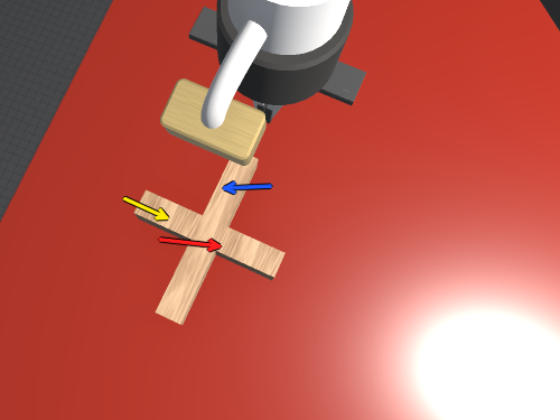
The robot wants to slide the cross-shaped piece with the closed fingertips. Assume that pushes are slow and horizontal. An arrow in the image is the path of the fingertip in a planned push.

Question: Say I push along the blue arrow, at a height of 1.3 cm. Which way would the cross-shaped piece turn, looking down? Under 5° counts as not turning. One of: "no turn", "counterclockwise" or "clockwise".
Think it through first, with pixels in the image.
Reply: The push goes from (270, 186) to (225, 188).
In the image, it goes mostly left.
The center of mass is at (209, 235).
The push's line passes above the center of mass.
Pushing left, above the center of mass, turns it counterclockwise.
Answer: counterclockwise
